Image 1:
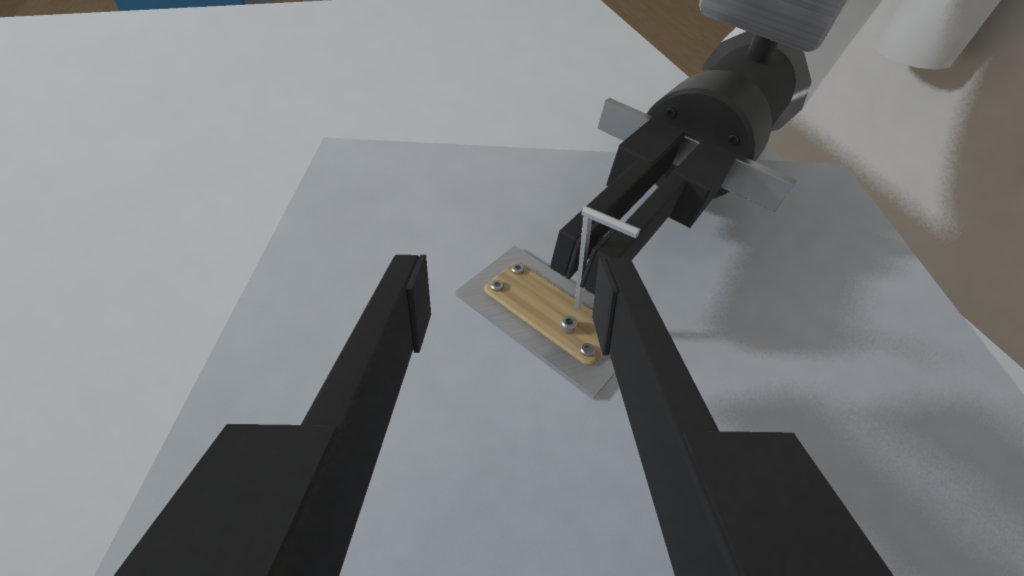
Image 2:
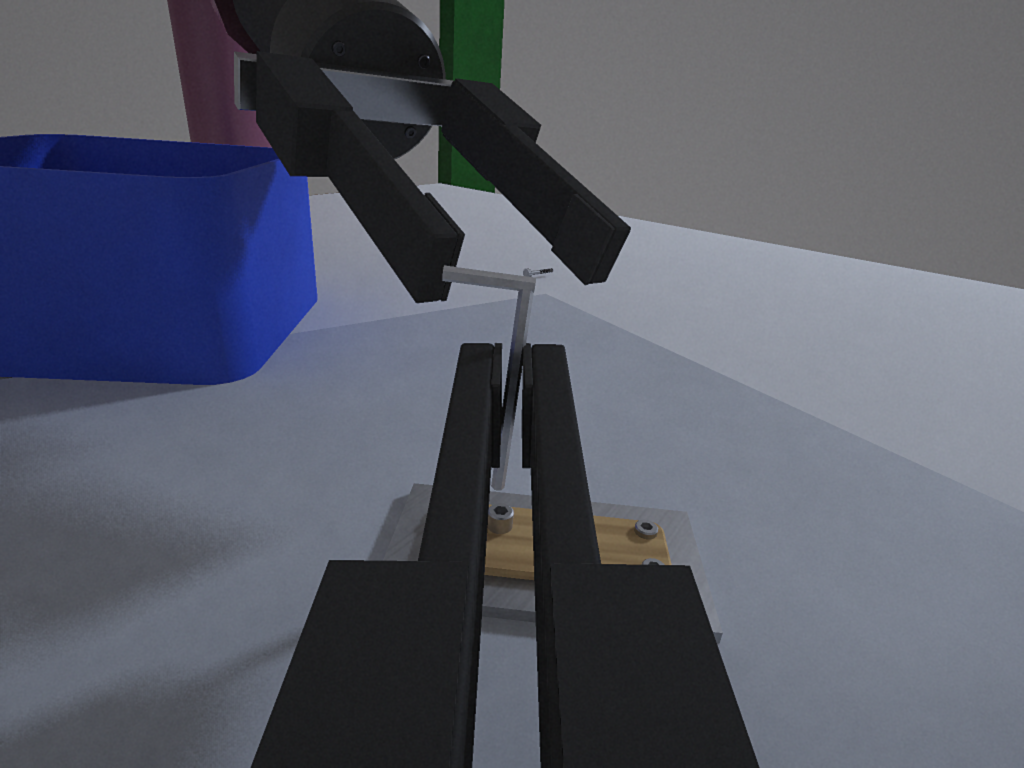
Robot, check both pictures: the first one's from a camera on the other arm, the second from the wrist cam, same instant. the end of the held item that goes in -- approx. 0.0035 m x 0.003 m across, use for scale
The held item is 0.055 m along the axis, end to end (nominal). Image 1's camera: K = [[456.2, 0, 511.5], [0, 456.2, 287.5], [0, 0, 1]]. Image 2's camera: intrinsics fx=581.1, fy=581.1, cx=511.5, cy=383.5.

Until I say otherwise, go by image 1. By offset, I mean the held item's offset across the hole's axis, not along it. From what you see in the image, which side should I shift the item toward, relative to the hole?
The left

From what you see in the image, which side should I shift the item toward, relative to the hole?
The left

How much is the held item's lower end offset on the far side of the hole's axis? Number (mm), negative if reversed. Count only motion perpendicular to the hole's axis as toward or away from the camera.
2

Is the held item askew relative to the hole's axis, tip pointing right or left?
Right

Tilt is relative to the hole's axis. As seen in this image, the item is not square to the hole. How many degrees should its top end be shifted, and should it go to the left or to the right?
5 degrees, to the right

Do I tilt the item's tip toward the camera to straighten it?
Yes.

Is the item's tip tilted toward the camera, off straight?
No.

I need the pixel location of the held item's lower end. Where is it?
(578, 306)

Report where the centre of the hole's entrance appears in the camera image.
(569, 321)

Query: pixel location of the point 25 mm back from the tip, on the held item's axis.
(582, 267)

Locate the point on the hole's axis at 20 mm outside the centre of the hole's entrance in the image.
(576, 293)

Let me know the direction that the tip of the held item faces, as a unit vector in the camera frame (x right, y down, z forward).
[0.05, 0.64, 0.77]

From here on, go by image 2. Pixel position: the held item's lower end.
(497, 487)

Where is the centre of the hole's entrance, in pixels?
(500, 510)

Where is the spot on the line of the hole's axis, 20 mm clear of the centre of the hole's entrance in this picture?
(505, 447)

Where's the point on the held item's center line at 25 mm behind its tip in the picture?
(510, 400)

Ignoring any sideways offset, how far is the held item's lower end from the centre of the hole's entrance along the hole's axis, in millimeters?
9 mm

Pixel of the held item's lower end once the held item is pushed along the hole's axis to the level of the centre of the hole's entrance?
(495, 516)

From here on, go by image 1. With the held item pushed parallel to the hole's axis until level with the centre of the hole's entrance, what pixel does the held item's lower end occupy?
(574, 319)

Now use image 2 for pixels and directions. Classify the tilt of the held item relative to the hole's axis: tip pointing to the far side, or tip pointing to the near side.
Near side
